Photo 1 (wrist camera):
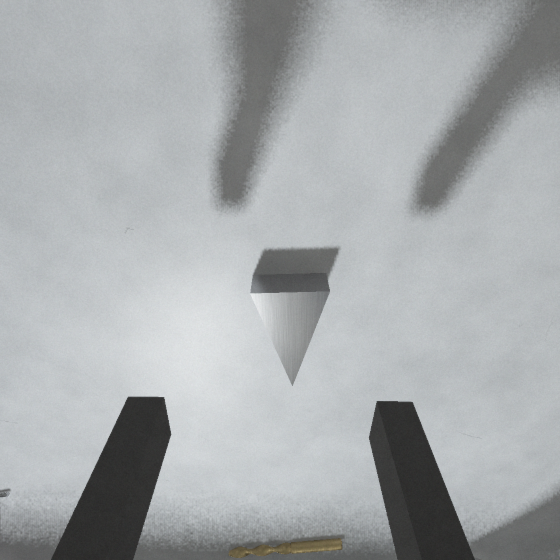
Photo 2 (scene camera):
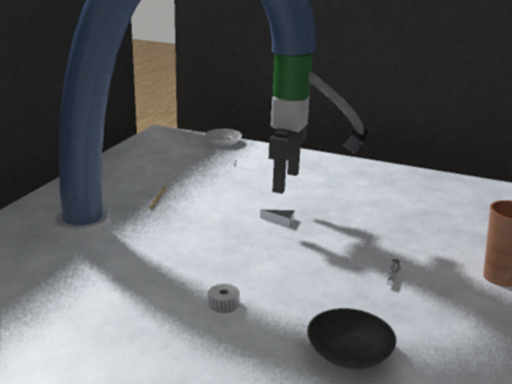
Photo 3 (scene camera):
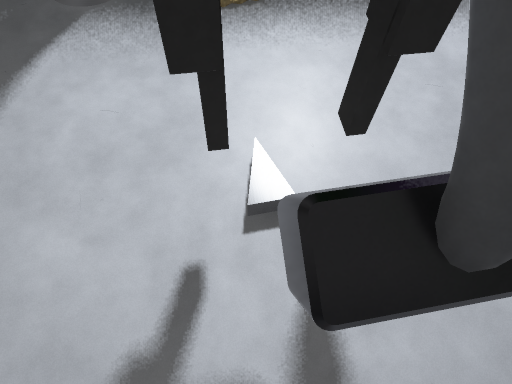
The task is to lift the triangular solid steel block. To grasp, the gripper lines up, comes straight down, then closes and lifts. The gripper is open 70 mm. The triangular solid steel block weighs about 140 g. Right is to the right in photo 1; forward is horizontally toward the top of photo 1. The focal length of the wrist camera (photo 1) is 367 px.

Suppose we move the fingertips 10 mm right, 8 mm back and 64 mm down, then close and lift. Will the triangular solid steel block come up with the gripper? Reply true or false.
true

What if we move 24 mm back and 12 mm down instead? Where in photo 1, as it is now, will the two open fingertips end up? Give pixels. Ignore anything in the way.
(186, 429) and (357, 432)

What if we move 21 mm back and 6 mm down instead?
(181, 437) and (361, 440)

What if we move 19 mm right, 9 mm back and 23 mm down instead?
(234, 383) and (403, 387)
